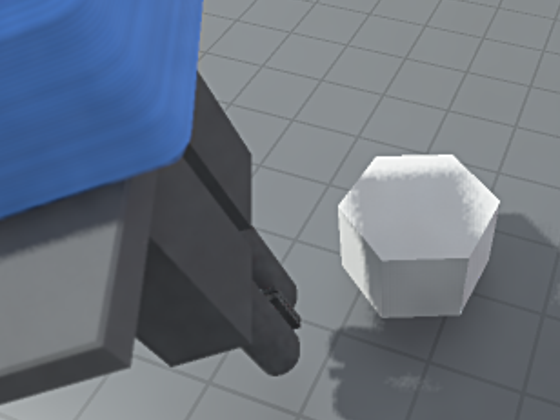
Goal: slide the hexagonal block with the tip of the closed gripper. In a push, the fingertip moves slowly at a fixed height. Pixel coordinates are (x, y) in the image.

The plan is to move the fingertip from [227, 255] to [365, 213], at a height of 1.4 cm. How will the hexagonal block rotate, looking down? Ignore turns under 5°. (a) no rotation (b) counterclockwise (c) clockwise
c
